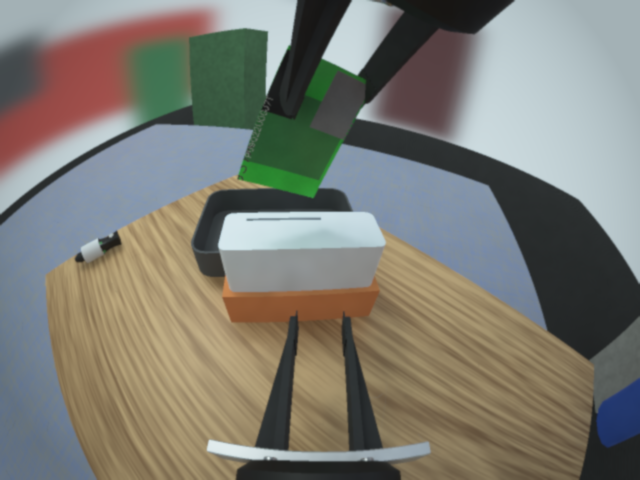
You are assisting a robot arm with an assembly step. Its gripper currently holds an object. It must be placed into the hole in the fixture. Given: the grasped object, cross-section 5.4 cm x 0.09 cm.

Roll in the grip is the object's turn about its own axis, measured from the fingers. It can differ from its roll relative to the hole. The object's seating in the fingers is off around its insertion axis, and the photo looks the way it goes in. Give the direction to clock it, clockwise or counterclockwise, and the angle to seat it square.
counterclockwise, 18°
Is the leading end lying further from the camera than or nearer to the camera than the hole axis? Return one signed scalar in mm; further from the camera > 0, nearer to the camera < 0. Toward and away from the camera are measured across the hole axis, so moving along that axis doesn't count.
-5.2
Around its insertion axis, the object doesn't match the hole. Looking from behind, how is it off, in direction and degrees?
Counter-clockwise by 7°
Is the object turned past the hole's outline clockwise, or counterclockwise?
counterclockwise
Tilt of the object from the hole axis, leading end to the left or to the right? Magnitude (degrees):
20° left
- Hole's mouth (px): (284, 218)
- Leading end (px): (276, 188)
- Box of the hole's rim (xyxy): [246, 217, 321, 220]
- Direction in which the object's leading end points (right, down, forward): [-0.42, 0.71, 0.57]
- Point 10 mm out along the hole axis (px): (284, 207)
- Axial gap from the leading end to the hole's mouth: 28.9 mm
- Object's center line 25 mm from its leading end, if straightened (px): (276, 153)
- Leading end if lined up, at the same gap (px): (284, 184)
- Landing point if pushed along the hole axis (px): (277, 223)
